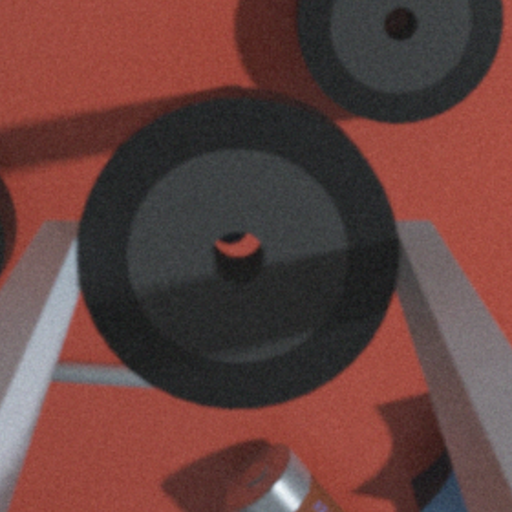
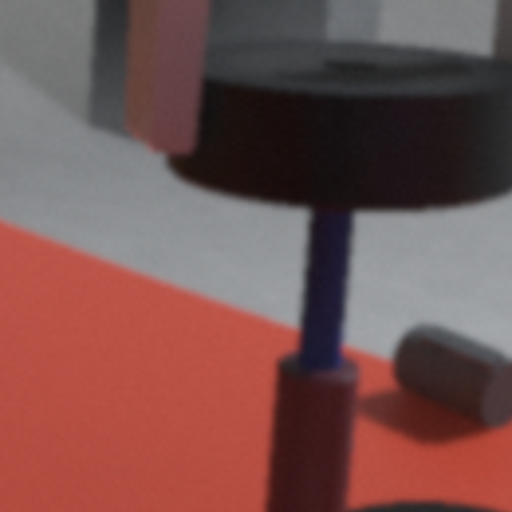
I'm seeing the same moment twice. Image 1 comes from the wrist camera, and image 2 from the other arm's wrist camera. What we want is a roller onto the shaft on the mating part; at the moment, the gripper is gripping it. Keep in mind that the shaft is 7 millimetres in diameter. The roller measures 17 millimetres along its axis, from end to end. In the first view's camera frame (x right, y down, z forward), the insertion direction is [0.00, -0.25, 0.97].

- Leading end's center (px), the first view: [237, 232]
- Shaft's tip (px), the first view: [229, 226]
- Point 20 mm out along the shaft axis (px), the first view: [228, 266]
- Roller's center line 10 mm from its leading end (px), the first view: [237, 247]
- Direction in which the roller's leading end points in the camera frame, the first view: [0.00, -0.17, 0.99]
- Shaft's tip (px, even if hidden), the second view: [334, 187]
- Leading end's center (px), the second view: [345, 173]
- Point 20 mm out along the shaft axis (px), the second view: [345, 59]
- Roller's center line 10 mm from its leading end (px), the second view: [348, 108]
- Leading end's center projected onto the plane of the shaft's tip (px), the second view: [343, 187]
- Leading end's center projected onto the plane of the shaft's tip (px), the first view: [237, 228]

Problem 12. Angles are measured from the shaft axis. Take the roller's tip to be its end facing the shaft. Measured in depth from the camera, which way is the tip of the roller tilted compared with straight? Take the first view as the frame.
Away from the camera

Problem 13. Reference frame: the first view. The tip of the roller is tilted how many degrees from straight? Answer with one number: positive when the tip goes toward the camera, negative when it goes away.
-5°

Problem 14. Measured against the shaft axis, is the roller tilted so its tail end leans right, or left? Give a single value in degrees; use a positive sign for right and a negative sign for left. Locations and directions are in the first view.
0
